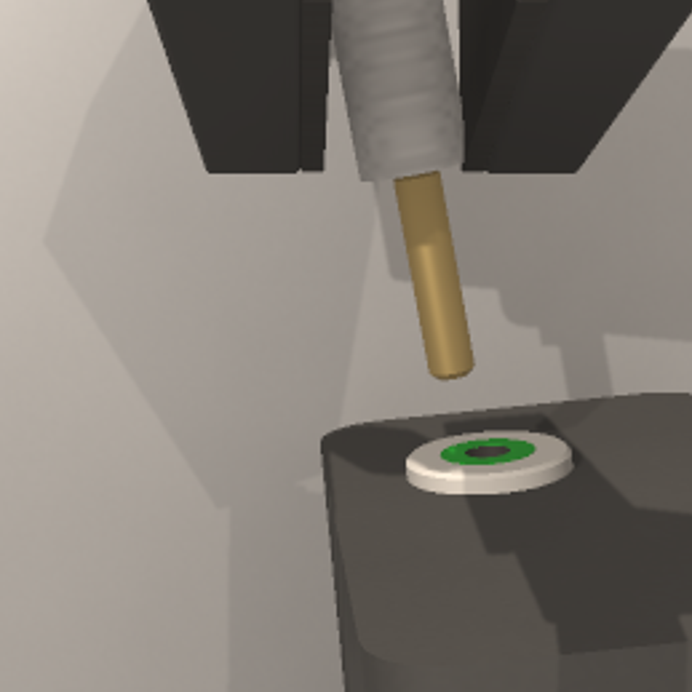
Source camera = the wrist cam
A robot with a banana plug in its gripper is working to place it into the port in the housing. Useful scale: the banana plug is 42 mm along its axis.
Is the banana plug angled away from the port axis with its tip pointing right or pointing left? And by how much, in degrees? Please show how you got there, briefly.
Tip at (453, 375)
30 mm back along its center line: (389, 25)
If it were straight, that would be at (424, 20)
The difference has a component of 36.2 px left
At about 12.22 px/mm, that's 36.2 / 12.22 = 3.0 mm
Its rear end leans asin(3.0 / 30) = 6° that way, so its tip points right
Answer: right, 6 deg
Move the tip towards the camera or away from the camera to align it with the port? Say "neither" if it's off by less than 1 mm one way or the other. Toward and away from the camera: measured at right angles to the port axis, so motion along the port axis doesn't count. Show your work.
Tip at (453, 375), port at (487, 451)
Gap along the axis ≈ 9.1 mm
Pushed straight in, it lands at (461, 477)
Its miss has a component of 23.5 px towards the camera
Scale that way ≈ 3.05 px/mm
Offset = 23.5 / 3.05 = 7.7 mm
Answer: away
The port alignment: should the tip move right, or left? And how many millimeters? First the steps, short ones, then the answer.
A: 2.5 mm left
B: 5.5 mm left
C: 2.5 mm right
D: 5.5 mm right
Tip at (453, 375), port at (487, 451)
Gap along the axis ≈ 9.1 mm
Pushed straight in, it lands at (461, 477)
Its miss has a component of 28.2 px left
Scale that way ≈ 11.26 px/mm
Offset = 28.2 / 11.26 = 2.5 mm
Answer: C
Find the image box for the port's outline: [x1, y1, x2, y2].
[464, 445, 510, 458]
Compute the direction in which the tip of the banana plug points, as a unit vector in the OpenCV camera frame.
[0.19, 0.96, 0.21]
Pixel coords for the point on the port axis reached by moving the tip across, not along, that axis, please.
(480, 354)
